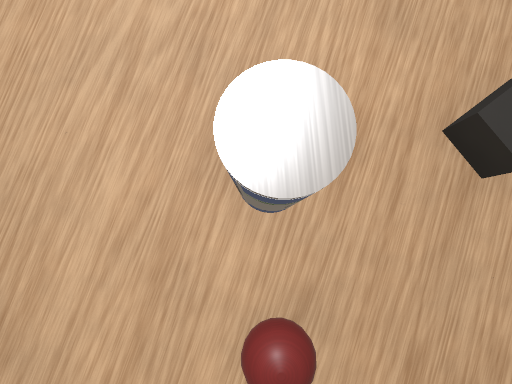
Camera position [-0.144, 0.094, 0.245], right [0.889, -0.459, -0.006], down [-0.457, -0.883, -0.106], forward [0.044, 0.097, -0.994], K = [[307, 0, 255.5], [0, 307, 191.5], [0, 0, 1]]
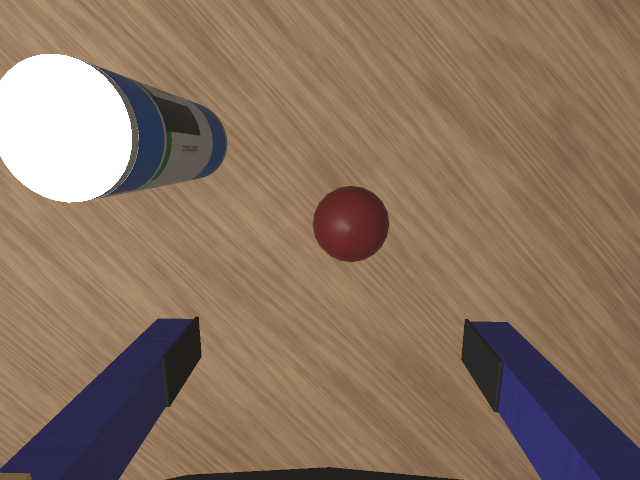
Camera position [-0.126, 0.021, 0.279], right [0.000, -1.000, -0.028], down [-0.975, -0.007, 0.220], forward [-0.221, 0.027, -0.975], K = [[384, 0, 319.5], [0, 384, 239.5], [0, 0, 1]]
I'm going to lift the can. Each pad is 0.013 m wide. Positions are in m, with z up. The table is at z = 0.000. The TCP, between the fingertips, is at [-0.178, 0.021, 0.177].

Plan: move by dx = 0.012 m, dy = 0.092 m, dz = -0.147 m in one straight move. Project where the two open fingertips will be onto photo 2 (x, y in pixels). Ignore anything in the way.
[136, 215] and [249, 215]

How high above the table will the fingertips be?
0.029 m

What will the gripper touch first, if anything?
The can
